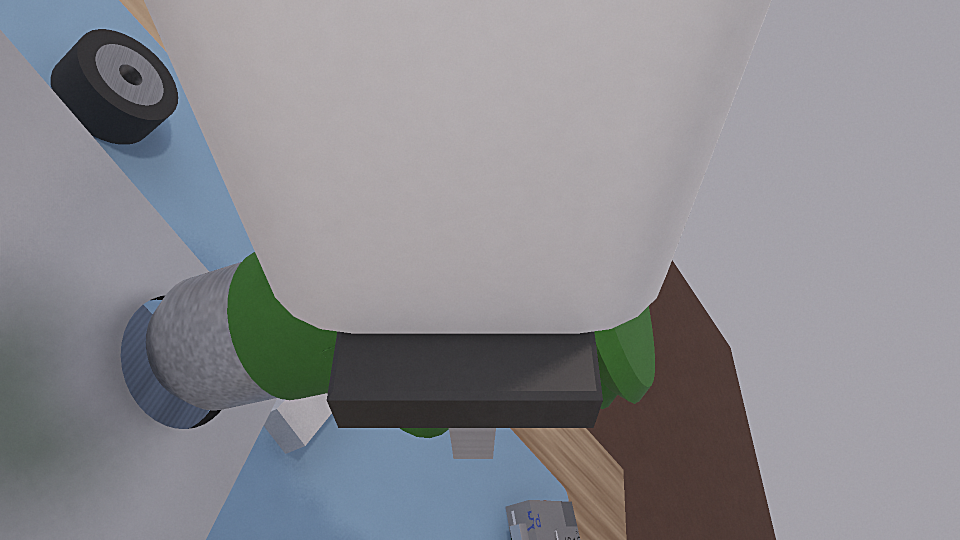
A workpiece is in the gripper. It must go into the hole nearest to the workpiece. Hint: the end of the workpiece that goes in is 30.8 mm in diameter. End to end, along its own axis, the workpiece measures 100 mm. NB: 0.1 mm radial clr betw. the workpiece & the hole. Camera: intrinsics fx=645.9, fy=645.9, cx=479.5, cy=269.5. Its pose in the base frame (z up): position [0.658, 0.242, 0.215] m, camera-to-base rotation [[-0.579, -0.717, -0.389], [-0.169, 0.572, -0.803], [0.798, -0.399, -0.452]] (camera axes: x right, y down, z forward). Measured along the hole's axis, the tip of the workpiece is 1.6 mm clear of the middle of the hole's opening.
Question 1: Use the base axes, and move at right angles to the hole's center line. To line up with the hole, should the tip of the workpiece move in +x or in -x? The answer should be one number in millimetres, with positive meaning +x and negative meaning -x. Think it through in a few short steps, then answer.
Move down in the image ≈ 2.2 mm, along [-0.86, 0.49, -0.15]
Move away from the camera ≈ -2.1 mm, along [-0.48, -0.87, -0.10]
x: 2.2 × -0.86 + -2.1 × -0.48 = -0.9 mm
Final answer: -0.9
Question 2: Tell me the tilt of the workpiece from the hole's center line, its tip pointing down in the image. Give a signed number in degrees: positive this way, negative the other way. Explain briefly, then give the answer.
Tip at (192, 347)
20 mm back along its center line: (260, 329)
If it were straight, that would be at (258, 326)
The difference has a component of 3.1 px down in the image
At about 4.55 px/mm, that's 3.1 / 4.55 = 0.7 mm
Its rear end leans asin(0.7 / 20) = 2° that way, so its tip points up in the image
Final answer: -2
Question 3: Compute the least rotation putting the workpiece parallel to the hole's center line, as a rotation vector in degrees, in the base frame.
[0, 2, 0]
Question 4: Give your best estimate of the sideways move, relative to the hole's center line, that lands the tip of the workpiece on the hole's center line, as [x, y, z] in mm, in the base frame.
[-0.9, 2.9, -0.1]
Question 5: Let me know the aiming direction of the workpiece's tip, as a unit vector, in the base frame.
[0.22, 0.01, -0.98]
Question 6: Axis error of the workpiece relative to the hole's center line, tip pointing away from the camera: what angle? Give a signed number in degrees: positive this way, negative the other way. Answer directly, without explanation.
-1
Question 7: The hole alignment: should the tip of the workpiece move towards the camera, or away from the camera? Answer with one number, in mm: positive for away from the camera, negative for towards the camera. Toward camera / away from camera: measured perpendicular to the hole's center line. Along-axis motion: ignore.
-2.1
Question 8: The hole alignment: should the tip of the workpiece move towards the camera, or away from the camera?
Towards
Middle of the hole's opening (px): (182, 360)
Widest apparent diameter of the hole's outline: 136 px
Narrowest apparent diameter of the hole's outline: 111 px
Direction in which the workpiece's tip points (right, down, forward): [-0.91, 0.24, 0.35]
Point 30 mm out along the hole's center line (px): (284, 329)
